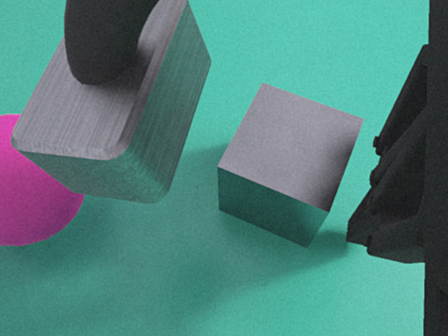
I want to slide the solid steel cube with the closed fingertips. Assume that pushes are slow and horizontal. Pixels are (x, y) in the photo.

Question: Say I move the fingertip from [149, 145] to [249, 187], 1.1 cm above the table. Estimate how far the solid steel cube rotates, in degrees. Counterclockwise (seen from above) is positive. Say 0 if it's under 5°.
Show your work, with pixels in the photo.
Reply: In the photo, it goes mostly right.
The center of mass is at [285, 168]. Projected to the push's height, it's at [282, 179].
The push's line passes below the center of mass.
Pushing right, below the center of mass, turns it counterclockwise.
Answer: 11
